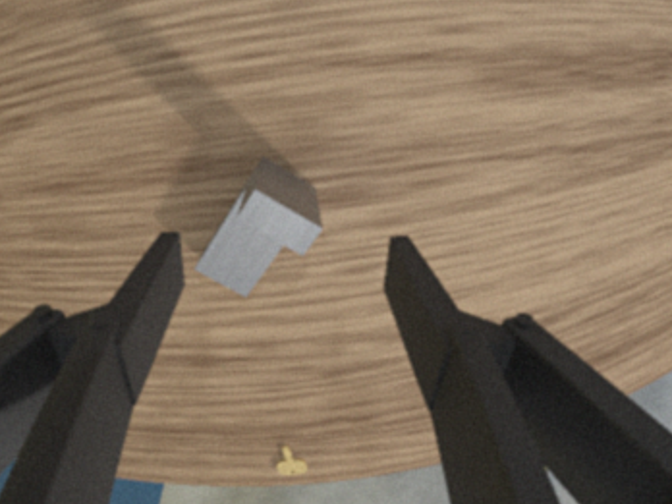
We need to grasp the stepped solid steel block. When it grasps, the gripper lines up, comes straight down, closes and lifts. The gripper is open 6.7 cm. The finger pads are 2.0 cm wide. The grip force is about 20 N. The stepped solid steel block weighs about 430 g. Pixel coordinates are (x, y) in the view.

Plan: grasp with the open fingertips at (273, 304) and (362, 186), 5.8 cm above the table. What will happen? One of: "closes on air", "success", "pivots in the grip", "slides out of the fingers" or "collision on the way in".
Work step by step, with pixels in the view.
Way in: clear.
Between the pads: nothing. They close 0.5 cm short of it.
Answer: closes on air
